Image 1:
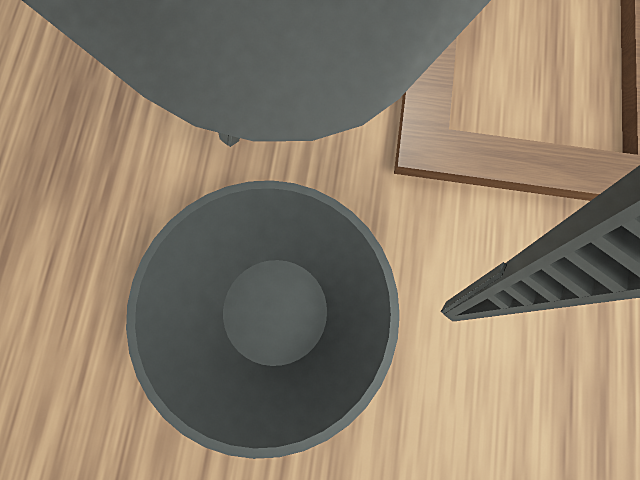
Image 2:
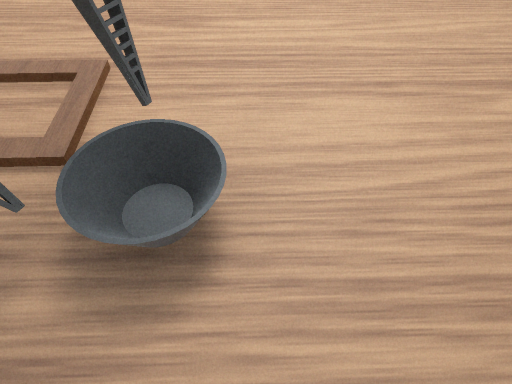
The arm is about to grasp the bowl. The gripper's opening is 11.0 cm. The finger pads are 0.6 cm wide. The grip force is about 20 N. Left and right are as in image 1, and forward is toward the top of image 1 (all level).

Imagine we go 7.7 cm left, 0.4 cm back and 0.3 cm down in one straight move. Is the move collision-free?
No
